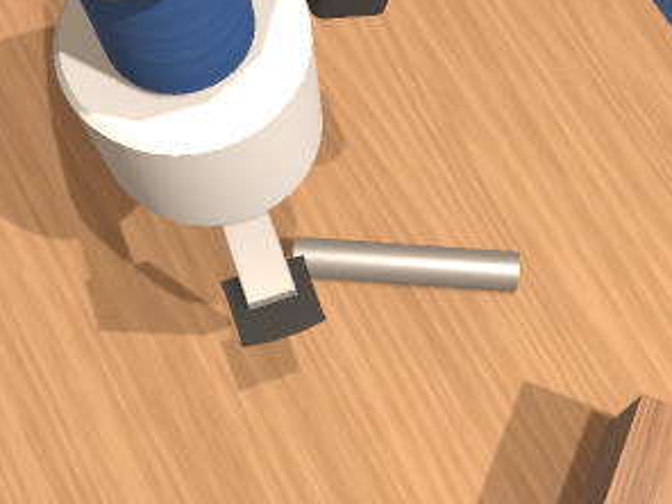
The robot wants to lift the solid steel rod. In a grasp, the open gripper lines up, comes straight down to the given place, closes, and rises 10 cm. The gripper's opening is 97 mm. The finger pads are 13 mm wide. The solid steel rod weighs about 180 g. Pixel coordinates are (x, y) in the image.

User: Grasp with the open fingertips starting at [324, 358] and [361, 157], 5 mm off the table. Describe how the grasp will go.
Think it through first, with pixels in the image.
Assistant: Way in: clear.
The fingers overlap it by 12 mm from their tips.
Width at the pads: 17 mm
Once gripped, the pads press on it head-on.
Weight: about 180 g
Center of mass: [406, 264], 29 mm horizontally from the middle of where it's gripped
The pads can hold that.
Answer: It's held firmly, and lifts cleanly.
